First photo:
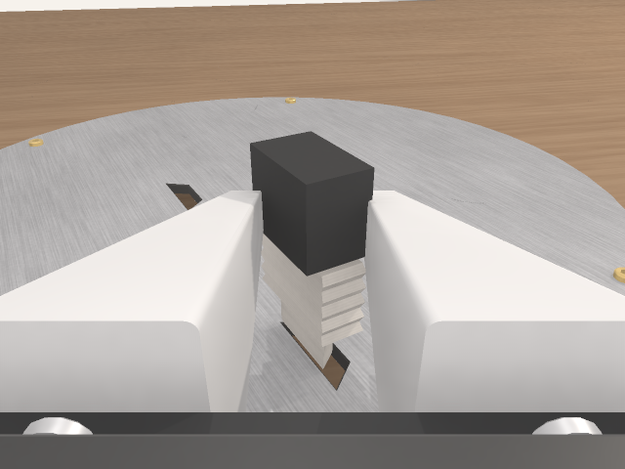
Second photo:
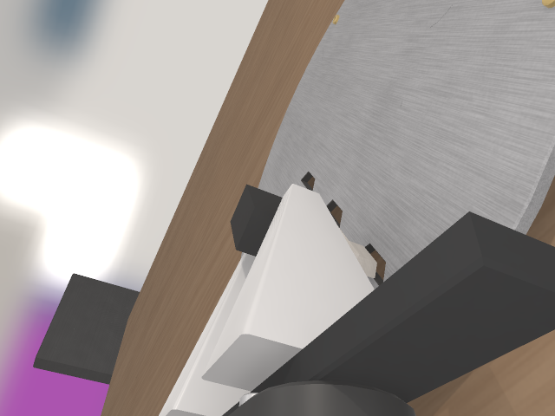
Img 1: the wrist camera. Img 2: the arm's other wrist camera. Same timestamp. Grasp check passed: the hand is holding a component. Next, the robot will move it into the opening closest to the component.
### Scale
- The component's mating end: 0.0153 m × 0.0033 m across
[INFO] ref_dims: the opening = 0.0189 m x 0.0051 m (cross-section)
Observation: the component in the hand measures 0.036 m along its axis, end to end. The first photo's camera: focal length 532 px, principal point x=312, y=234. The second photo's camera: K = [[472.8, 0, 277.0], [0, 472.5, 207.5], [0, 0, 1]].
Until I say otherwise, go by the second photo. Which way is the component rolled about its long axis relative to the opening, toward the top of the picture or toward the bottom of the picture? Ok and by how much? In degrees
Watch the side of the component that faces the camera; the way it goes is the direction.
0 degrees

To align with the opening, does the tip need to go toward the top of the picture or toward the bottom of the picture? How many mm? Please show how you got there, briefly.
Tip at x=367, y=259, opening at x=372, y=261
Gap along the axis ≈ 0.2 mm
Pushed straight in, it lands at x=368, y=259
Its miss has a component of 0.2 px toward the top of the picture
Scale that way ≈ 3.88 px/mm
Offset = 0.2 / 3.88 = 0.1 mm
Answer: Down, 0.1 mm

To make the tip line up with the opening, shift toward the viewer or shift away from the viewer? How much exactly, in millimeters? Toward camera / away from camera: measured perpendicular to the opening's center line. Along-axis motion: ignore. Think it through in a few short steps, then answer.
The second photo: tip at x=367, y=259, opening at x=372, y=261
The first photo: tip at x=309, y=340, opening at x=319, y=348
Let g be the gap along the axis, d the offset away from the second photo's camera, and s the offset downward in the second photo
s ≈ 0.0 mm
In the second photo it looks 1.3 mm out along the axis: 0.87 g + 0.49 d = 1.3
In the first photo it looks -1.8 mm across the axis (right is positive): -0.75 d - 0.66 s = -1.8
Solving: g = 0.1 mm, d = 2.4 mm
Answer: Toward, 2.4 mm

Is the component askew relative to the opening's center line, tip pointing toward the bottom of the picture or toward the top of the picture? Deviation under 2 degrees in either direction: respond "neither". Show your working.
Tip at x=367, y=259
30 mm back along its center line: x=262, y=222
If it were straight, that would be at x=262, y=222
The difference has a component of 0.0 px toward the top of the picture
At about 4.12 px/mm, that's 0.0 / 4.12 = 0.0 mm
Its back end leans asin(0.0 / 30) = 0° that way
Answer: neither
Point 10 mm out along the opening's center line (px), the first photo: x=320, y=303
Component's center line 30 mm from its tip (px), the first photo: x=308, y=189
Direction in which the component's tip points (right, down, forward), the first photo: [0.00, 0.86, 0.50]
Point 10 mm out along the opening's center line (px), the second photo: x=338, y=249
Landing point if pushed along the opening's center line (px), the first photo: x=309, y=341
